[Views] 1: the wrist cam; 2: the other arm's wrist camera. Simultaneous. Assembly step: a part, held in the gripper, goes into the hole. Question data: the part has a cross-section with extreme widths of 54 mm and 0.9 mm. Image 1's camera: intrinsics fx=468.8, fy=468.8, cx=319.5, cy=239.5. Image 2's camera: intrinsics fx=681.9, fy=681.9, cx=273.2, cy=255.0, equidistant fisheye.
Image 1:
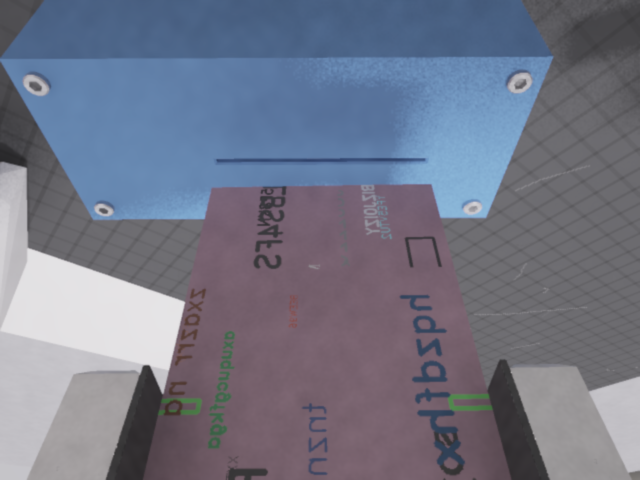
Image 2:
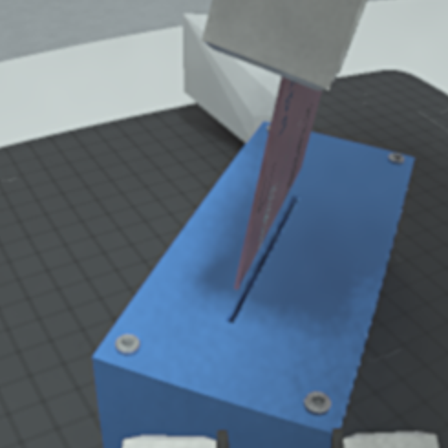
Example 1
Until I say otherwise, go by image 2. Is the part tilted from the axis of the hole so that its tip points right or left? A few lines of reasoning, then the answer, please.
Tip at (271, 221)
30 mm back along its center line: (299, 111)
If it were straight, that would be at (286, 107)
The difference has a component of 13.0 px right
At about 4.65 px/mm, that's 13.0 / 4.65 = 2.8 mm
Its back end leans asin(2.8 / 30) = 5° that way, so its tip points left
So: Left
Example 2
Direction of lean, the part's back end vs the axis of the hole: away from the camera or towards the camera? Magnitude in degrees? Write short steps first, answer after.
Tip at (271, 221)
30 mm back along its center line: (299, 111)
If it were straight, that would be at (286, 107)
The difference has a component of 1.5 px towards the camera
At about 1.97 px/mm, that's 1.5 / 1.97 = 0.8 mm
Its back end leans asin(0.8 / 30) = 2° that way, so its tip points away from the camera
So: 2° towards
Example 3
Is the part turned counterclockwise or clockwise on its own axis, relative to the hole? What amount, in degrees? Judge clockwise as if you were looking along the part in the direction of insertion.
1° counterclockwise
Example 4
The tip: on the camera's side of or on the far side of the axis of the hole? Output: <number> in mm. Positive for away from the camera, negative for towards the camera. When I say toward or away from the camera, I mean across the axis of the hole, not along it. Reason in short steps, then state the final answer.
Image 2: tip at (271, 221), hole at (267, 251)
Image 1: tip at (321, 186), hole at (321, 161)
Let g be the gap along the axis, d the offset away from image 2's camera, and s the offset to the right in image 2
s ≈ 0.1 mm
In image 2 it looks 7.3 mm out along the axis: 0.8 g + 0.61 d = 7.3
In image 1 it looks 0.0 mm across the axis (right is positive): -0.98 d - 0.22 s = 0.0
Solving: g = 9.1 mm, d = 0.0 mm
So: 0.0
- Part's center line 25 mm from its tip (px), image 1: (322, 263)
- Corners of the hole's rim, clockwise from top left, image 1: (220, 160), (422, 159), (421, 162), (220, 163)
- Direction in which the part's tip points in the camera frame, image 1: [-0.01, -0.72, 0.69]
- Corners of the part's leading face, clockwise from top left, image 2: (296, 170), (300, 171), (239, 286), (235, 285)
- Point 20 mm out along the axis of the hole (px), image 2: (276, 182)
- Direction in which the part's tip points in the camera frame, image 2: [-0.20, 0.75, 0.63]
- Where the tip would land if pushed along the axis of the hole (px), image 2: (268, 251)
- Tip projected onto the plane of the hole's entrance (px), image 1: (321, 161)
